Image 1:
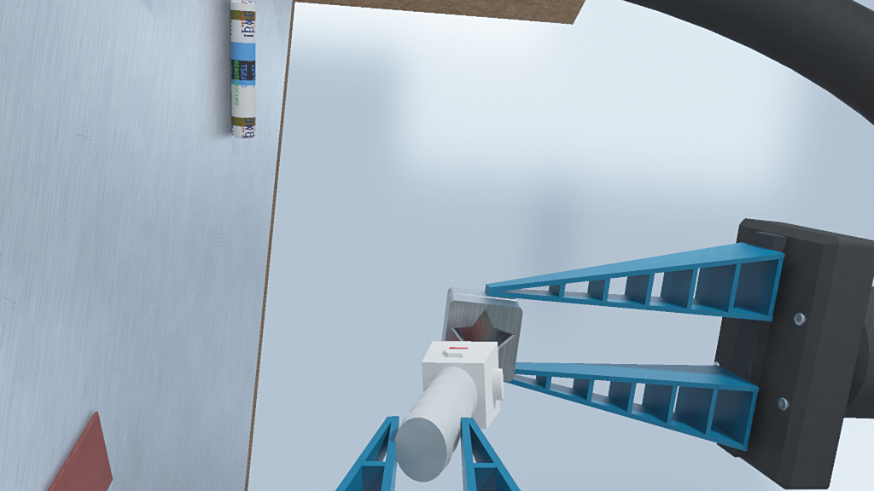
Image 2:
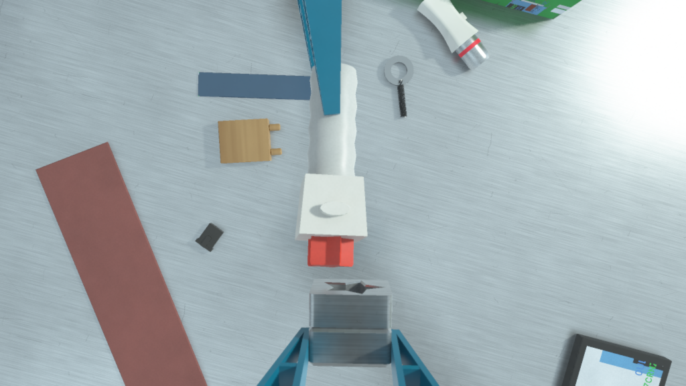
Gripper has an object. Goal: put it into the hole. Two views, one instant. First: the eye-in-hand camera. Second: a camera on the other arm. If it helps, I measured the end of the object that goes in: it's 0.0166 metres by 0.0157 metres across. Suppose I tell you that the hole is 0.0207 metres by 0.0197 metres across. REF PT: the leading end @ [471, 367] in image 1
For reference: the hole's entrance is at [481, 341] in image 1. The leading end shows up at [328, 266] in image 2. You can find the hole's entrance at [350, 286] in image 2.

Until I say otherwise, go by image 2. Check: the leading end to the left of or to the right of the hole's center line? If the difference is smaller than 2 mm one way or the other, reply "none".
left
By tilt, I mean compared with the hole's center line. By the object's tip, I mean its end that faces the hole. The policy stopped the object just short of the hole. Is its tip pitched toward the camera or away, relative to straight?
Its tip is pitched toward the camera.
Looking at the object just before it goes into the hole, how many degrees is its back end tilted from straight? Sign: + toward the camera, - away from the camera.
-13°
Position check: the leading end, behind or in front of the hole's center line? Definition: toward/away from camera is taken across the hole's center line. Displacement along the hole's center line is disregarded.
behind
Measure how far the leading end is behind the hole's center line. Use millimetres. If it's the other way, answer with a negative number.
3.4
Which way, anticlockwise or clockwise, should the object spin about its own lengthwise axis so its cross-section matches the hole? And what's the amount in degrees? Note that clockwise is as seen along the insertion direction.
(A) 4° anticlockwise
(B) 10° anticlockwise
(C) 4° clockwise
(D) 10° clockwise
D
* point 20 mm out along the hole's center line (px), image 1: [486, 358]
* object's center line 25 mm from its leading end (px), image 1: [457, 389]
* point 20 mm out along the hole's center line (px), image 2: [351, 228]
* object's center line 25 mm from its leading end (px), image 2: [330, 195]
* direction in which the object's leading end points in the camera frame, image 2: [-0.02, 0.98, -0.19]
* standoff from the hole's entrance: 6.4 mm
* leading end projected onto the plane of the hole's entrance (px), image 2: [328, 284]
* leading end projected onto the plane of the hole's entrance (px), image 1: [469, 361]
